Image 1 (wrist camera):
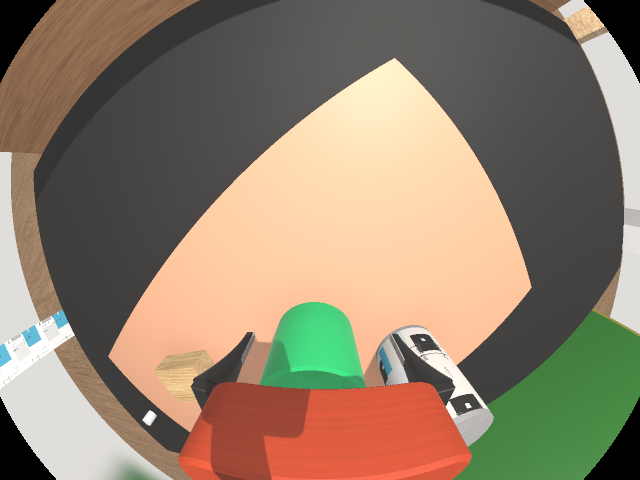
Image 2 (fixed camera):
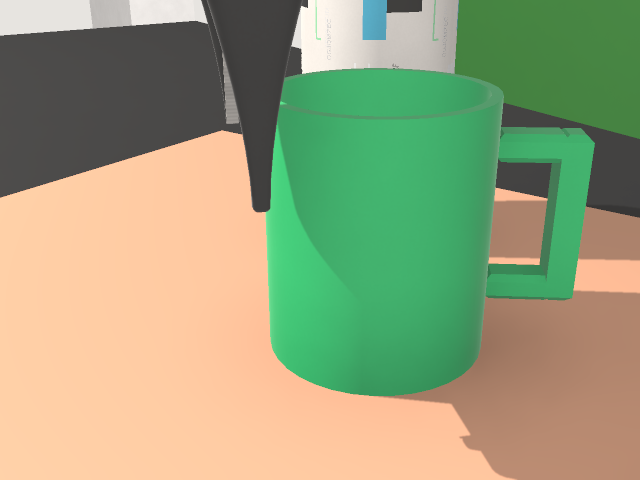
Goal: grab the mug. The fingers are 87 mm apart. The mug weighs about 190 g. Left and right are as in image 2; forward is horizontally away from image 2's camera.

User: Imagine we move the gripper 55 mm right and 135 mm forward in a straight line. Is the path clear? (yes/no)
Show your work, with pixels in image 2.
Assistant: Path of the gripper's tip: (244, 157) to (384, 74)
Height above the table: 66 mm to 66 mm
After 19 mm, a finger hits the mug at (303, 112).
Answer: no
